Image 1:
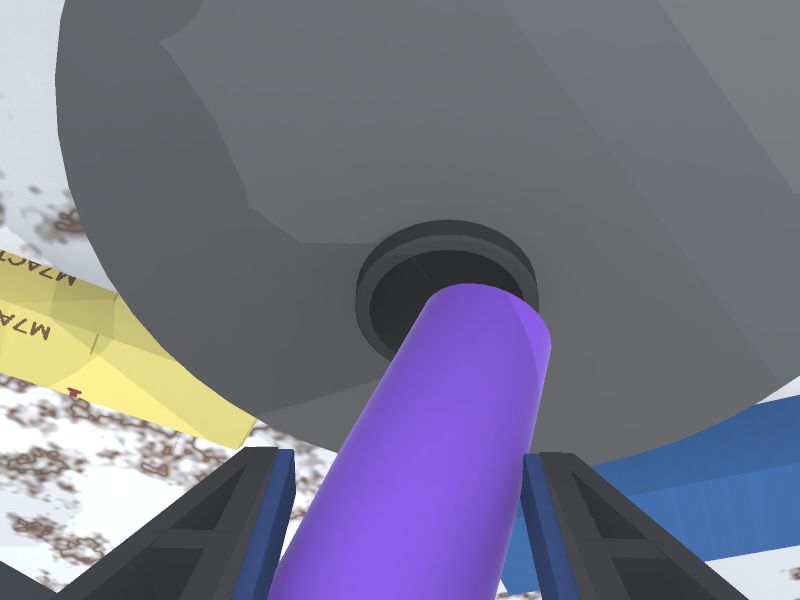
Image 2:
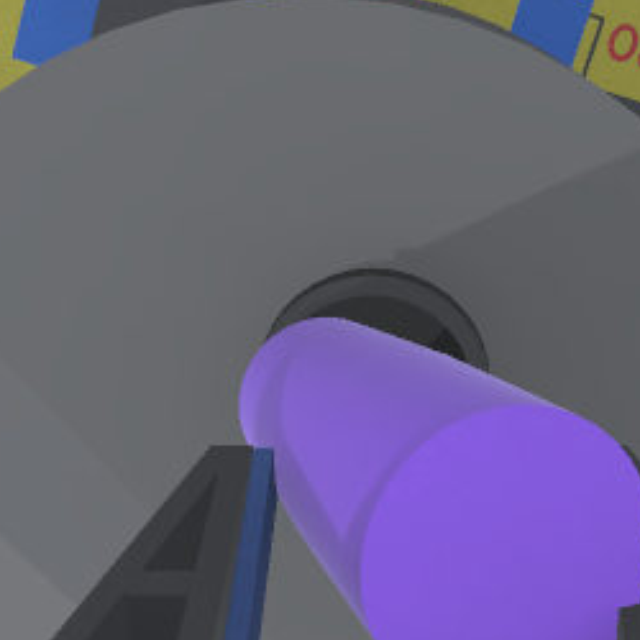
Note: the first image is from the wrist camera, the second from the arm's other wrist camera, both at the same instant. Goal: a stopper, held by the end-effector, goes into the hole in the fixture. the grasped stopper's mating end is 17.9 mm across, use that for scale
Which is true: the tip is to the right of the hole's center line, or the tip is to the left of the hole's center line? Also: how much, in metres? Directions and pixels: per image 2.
Left, 0.004 m
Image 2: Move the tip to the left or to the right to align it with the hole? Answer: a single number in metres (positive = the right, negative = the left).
+0.004
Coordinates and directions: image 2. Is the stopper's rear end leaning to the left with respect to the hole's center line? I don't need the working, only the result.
No
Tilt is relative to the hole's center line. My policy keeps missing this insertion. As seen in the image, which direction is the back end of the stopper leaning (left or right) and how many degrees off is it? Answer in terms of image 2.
Right, 18 degrees
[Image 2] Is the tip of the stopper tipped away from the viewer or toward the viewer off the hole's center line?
Away
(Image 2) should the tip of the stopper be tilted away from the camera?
no
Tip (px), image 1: (484, 334)
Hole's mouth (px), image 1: (446, 312)
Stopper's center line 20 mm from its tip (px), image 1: (429, 475)
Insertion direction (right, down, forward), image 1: [0.02, -0.64, 0.77]
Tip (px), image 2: (323, 401)
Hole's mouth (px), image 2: (372, 392)
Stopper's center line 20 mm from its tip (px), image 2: (391, 458)
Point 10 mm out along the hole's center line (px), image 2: (368, 426)
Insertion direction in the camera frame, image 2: [0.00, -0.27, 0.96]
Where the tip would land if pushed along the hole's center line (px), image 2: (326, 390)
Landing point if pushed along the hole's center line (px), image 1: (482, 314)
